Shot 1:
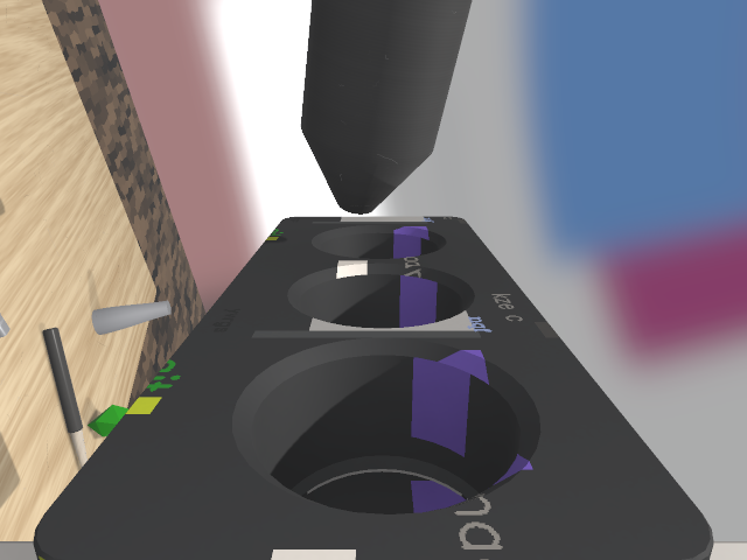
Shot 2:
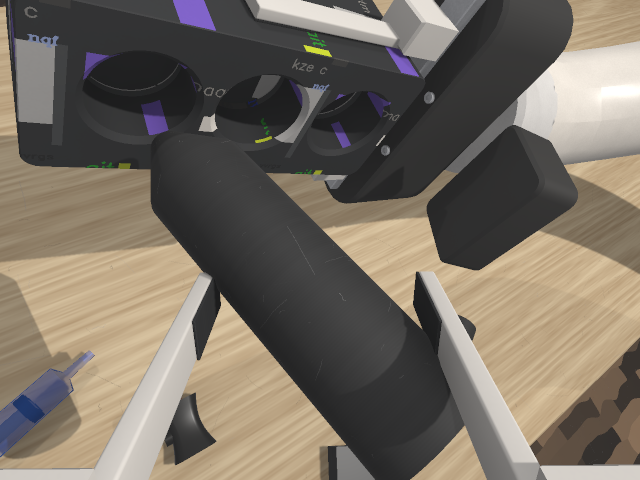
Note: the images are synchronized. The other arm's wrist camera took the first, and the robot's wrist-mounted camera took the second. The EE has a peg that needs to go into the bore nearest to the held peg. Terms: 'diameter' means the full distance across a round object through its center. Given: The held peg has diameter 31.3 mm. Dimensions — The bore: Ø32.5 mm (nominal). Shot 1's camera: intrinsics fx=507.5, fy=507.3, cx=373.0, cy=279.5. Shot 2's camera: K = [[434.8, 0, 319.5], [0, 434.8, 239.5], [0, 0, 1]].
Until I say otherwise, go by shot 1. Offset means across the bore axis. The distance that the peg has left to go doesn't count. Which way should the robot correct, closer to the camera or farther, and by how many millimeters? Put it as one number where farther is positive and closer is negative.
+5 mm

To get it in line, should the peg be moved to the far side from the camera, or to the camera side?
To the far side from the camera, 5 mm.

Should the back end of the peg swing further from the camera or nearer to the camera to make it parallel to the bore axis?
further

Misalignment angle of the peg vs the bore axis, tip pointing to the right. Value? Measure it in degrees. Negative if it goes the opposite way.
-10
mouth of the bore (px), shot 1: [378, 239]
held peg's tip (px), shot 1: [355, 204]
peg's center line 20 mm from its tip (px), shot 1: [368, 129]
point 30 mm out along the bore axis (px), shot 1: [379, 124]
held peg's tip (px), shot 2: [164, 143]
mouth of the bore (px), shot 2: [143, 102]
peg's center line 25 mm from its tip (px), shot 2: [212, 195]
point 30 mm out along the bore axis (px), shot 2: [164, 180]
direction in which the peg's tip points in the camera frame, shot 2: [-0.66, -0.67, 0.32]
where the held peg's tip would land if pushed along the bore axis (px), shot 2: [157, 118]
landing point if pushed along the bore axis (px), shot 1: [356, 244]

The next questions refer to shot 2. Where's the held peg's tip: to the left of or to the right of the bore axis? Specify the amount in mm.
3 mm right

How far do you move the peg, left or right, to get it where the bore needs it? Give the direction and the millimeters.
3 mm left
